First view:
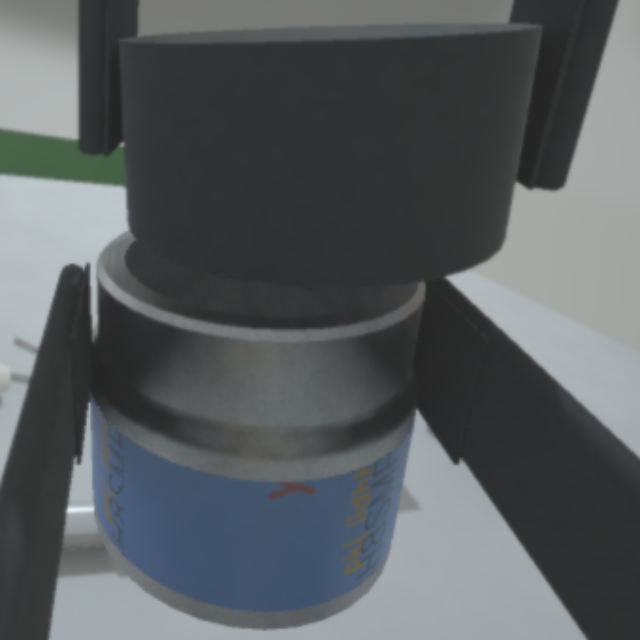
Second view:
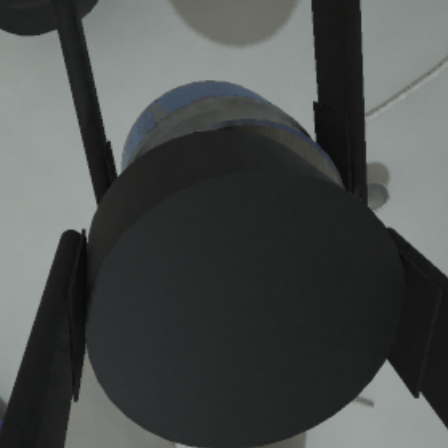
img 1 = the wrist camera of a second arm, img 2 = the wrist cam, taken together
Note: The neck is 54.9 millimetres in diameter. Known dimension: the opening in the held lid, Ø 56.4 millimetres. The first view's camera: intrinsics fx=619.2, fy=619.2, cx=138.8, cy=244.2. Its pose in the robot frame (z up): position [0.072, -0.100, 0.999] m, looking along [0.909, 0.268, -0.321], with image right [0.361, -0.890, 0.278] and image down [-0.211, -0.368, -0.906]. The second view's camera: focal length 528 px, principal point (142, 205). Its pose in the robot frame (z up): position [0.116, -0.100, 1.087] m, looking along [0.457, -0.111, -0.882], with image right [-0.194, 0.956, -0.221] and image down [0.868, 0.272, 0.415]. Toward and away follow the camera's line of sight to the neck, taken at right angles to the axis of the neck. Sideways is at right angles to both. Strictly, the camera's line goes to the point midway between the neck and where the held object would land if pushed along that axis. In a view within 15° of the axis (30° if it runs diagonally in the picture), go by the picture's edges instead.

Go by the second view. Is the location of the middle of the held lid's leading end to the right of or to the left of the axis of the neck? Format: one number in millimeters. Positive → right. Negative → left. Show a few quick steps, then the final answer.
Leading end at (213, 253), neck at (240, 228)
Gap along the axis ≈ 6.8 mm
Pushed straight on, it lands at (208, 241)
Its miss has a component of 34.3 px left
Scale that way ≈ 4.01 px/mm
Offset = 34.3 / 4.01 = 8.6 mm
Final answer: -8.6
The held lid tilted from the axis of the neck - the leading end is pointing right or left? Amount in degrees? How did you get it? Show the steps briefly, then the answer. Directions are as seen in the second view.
Leading end at (213, 253)
30 mm back along its center line: (247, 324)
If it were straight, that would be at (241, 325)
The difference has a component of 6.0 px right
At about 5.36 px/mm, that's 6.0 / 5.36 = 1.1 mm
Its tail end leans asin(1.1 / 30) = 2° that way, so its leading end points left
Final answer: 2° left
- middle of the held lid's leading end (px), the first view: (303, 216)
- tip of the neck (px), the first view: (254, 257)
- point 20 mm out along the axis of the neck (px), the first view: (262, 142)
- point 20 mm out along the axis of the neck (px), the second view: (261, 265)
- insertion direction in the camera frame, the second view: [-0.05, -0.36, 0.93]
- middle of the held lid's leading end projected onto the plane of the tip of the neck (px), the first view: (299, 253)
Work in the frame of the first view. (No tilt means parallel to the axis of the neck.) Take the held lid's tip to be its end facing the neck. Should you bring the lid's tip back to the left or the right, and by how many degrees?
The left, 2°
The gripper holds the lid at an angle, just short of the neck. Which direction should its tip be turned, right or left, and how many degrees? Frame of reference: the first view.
Left, 2 degrees
